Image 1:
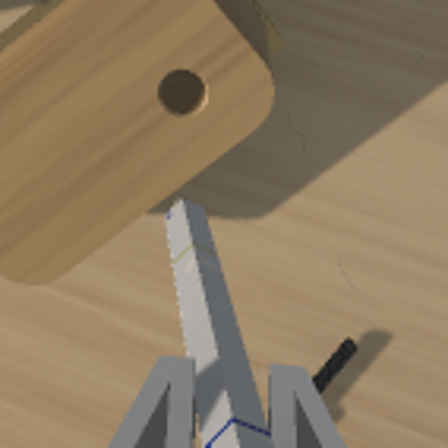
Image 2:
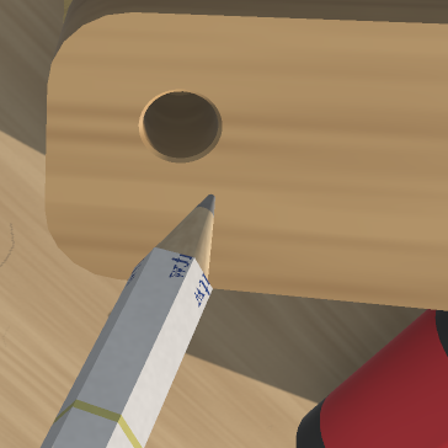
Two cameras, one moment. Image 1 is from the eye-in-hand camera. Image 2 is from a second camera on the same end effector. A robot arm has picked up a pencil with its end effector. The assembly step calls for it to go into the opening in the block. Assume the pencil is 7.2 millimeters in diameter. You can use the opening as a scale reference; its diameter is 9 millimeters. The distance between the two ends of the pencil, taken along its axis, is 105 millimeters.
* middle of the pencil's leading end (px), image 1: [180, 197]
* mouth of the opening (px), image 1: [183, 93]
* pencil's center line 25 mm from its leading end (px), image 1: [193, 254]
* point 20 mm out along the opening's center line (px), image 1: [180, 156]
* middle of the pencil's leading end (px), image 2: [211, 197]
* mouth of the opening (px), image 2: [180, 126]
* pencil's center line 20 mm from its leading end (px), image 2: [146, 333]
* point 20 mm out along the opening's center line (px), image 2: [180, 204]
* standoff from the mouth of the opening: 24.4 mm
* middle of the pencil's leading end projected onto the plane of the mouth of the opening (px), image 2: [205, 101]
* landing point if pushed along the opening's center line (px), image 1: [183, 114]

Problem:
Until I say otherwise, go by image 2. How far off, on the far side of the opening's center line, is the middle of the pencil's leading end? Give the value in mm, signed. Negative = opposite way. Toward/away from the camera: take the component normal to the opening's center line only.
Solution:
-3.2

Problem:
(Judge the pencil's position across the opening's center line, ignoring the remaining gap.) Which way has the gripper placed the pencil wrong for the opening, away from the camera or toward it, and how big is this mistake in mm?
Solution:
Toward the camera, 3.2 mm.

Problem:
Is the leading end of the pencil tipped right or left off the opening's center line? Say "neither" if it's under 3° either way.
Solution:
right

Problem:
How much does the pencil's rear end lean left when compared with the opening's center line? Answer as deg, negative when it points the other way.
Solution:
18

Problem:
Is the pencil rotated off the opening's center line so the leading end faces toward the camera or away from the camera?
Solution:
toward

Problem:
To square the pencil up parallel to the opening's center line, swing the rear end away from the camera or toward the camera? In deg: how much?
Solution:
toward, 9°

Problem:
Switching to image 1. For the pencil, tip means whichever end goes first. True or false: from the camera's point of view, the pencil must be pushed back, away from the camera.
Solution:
False

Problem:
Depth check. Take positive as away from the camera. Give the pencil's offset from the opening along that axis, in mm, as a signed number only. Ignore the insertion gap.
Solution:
+4.4
